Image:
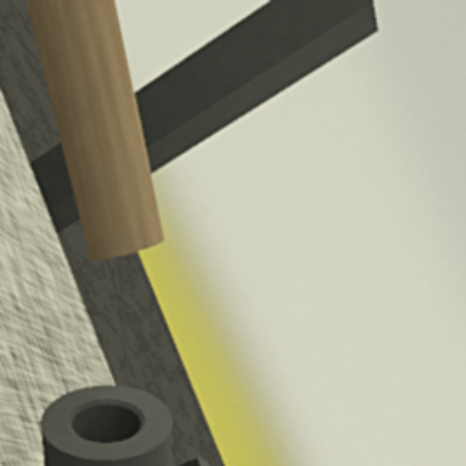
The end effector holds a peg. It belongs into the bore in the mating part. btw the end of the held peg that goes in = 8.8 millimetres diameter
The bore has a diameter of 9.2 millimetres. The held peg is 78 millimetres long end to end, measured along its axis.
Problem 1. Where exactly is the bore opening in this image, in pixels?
(106, 420)
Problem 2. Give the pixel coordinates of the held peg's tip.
(127, 248)
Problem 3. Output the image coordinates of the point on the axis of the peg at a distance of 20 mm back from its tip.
(82, 52)
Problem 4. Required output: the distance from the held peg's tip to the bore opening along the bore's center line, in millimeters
22 mm
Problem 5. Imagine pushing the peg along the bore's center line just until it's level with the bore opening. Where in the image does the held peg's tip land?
(127, 410)
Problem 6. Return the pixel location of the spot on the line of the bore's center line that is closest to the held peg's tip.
(103, 257)
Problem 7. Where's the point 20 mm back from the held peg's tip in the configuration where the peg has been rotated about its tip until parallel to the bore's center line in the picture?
(127, 48)
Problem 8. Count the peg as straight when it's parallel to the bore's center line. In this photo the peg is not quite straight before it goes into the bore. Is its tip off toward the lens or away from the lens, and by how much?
Toward the lens, 15°
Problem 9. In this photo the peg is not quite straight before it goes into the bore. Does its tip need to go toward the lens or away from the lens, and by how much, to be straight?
Away from the lens, 15°
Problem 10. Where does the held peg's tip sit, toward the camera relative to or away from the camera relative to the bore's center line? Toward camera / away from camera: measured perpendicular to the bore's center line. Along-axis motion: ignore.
away
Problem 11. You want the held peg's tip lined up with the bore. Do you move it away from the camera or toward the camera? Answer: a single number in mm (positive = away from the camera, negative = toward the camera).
-2
